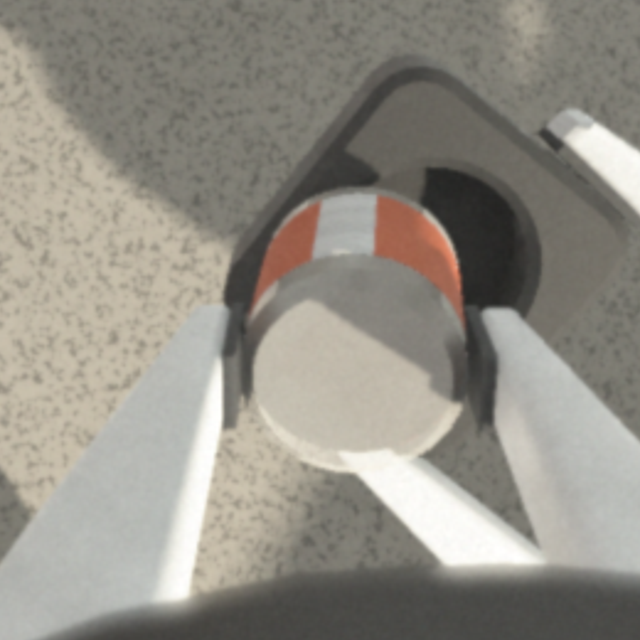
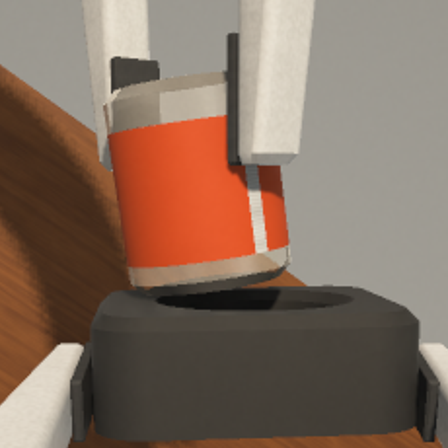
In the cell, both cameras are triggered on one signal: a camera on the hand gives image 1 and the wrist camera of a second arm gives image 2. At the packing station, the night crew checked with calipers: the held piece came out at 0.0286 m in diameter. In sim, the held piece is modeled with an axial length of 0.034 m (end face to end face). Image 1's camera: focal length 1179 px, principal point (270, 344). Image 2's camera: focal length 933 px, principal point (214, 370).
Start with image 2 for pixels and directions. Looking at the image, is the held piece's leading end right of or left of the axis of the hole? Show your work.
Leading end at (212, 283), hole at (254, 299)
Gap along the axis ≈ 2.1 mm
Pushed straight in, it lands at (212, 294)
Its miss has a component of 41.9 px left
Scale that way ≈ 5.76 px/mm
Offset = 41.9 / 5.76 = 7.3 mm
Final answer: Left
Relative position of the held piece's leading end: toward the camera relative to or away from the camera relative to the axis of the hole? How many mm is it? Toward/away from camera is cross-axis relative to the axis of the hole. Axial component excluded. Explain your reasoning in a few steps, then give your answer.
Image 2: leading end at (212, 283), hole at (254, 299)
Image 1: leading end at (360, 274), hole at (428, 268)
Let g be the gap along the axis, d the offset away from image 2's camera, and s the offset to the right in image 2
s ≈ -7.3 mm
In image 2 it looks 2.9 mm out along the axis: 0.99 g + 0.11 d = 2.9
In image 1 it looks -2.3 mm out along the axis: 0.3 g - 0.85 d - 0.44 s = -2.3
Solving: g = 2.1 mm, d = 7.2 mm
Final answer: Away, 7.2 mm
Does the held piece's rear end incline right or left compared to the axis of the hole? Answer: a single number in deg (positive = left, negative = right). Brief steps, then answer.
Leading end at (212, 283)
30 mm back along its center line: (188, 109)
If it were straight, that would be at (210, 107)
The difference has a component of 21.5 px left
At about 5.85 px/mm, that's 21.5 / 5.85 = 3.7 mm
Its rear end leans asin(3.7 / 30) = 7° that way, so its leading end points right
Final answer: 7
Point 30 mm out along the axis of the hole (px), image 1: (450, 335)
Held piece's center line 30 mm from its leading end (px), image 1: (353, 366)
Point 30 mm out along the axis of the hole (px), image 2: (253, 116)
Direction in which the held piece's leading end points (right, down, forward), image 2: [0.13, 0.97, 0.21]
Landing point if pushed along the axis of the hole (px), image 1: (359, 269)
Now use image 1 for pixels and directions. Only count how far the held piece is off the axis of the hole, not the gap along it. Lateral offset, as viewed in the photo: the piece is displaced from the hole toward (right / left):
Left
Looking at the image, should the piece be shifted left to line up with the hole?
No
